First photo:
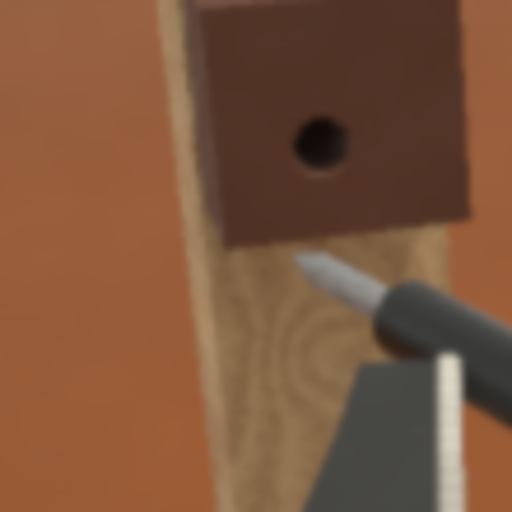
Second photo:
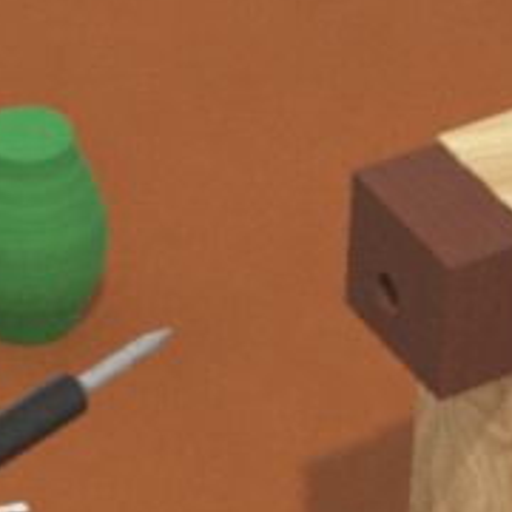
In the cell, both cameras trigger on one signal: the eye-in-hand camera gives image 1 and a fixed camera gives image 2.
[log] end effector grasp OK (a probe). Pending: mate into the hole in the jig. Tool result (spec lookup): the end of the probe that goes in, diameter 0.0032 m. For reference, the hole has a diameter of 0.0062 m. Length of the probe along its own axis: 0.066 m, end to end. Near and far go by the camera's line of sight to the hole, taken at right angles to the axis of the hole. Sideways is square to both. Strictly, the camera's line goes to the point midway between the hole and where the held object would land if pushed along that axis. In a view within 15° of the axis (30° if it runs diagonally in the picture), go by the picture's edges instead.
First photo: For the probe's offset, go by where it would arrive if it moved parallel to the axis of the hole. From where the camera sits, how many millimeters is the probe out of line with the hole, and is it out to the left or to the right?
8.0 mm, to the left
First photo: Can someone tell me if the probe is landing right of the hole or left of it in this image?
It's landing left of it.
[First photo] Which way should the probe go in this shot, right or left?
It should go right.
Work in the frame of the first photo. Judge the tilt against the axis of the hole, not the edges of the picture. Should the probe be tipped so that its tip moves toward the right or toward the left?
Its tip should move toward the right.
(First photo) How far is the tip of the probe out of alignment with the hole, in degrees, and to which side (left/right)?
15.4 degrees, left
